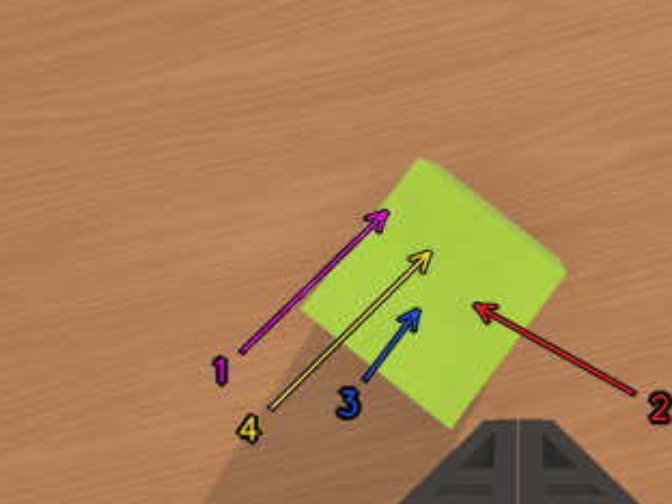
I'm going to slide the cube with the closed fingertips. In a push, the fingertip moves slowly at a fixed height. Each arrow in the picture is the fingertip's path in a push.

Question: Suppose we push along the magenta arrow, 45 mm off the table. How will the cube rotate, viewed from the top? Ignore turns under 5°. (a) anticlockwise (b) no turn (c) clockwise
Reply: c
